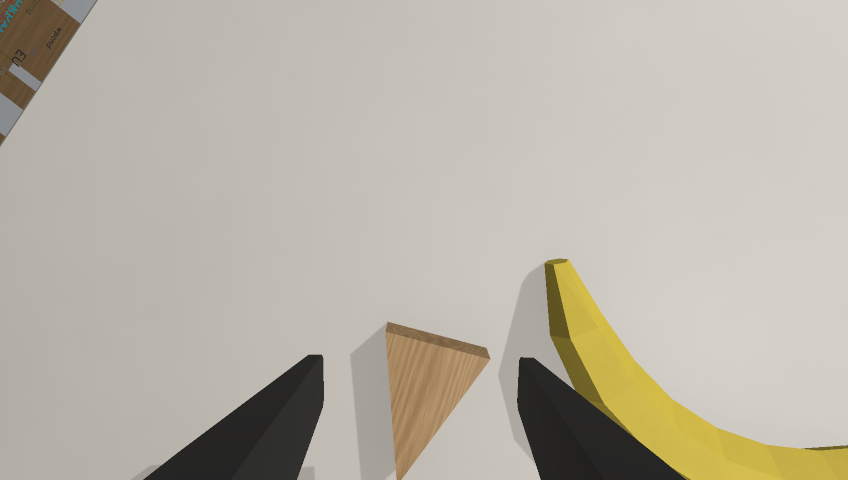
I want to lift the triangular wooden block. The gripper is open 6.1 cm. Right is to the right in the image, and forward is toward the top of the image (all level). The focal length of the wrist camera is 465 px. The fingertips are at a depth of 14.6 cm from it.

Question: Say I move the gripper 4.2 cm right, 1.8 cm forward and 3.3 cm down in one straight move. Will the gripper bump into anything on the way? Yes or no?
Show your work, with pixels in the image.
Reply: Path of the gripper's tip: (420, 379) to (533, 295)
Height above the table: 6.2 cm to 2.9 cm
Nothing is in the way.
Answer: No
